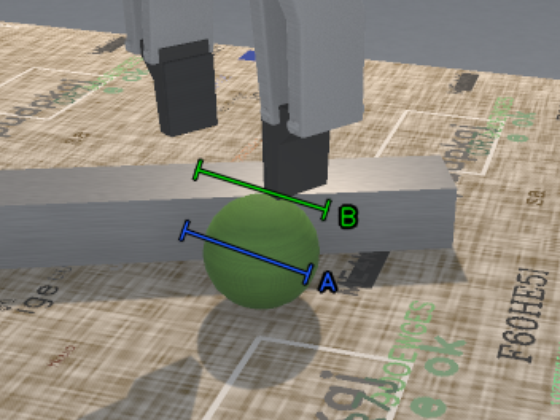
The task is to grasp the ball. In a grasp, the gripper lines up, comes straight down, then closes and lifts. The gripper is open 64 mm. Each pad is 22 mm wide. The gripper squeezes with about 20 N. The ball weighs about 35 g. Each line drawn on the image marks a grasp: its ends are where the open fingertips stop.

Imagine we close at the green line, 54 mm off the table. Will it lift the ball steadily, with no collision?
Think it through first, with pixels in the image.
Open fingertips: [197, 169] and [326, 209]
Way in: clear.
Between the pads: nothing. They close 6 mm short of it.
Answer: No.
